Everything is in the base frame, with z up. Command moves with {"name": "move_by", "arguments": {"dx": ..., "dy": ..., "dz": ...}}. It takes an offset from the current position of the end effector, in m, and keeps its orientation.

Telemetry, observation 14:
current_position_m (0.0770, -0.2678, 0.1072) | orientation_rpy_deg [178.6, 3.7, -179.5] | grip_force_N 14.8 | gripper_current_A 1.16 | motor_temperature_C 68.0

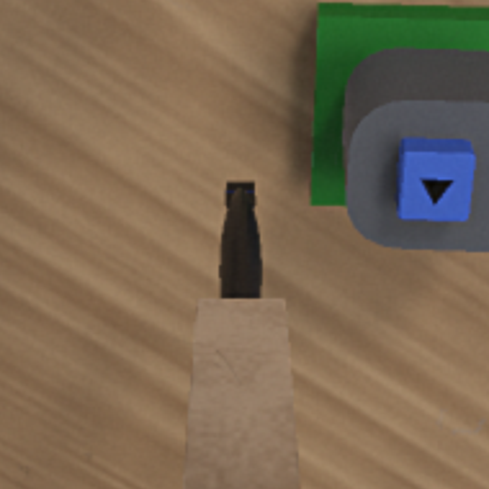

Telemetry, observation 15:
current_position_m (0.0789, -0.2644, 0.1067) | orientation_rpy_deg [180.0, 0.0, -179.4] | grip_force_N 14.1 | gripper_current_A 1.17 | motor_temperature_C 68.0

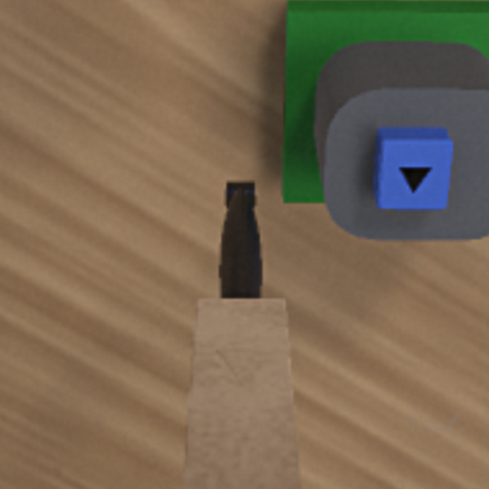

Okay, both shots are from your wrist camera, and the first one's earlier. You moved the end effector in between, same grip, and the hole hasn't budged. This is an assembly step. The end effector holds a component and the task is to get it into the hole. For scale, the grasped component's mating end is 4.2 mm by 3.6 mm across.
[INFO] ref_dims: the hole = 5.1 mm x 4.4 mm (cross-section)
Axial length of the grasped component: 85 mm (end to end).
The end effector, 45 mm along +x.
{"name": "move_by", "arguments": {"dx": 0.0450, "dy": 0.0000, "dz": 0.0000}}

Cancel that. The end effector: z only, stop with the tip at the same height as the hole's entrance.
{"name": "move_by", "arguments": {"dx": 0.0000, "dy": 0.0000, "dz": -0.0047}}
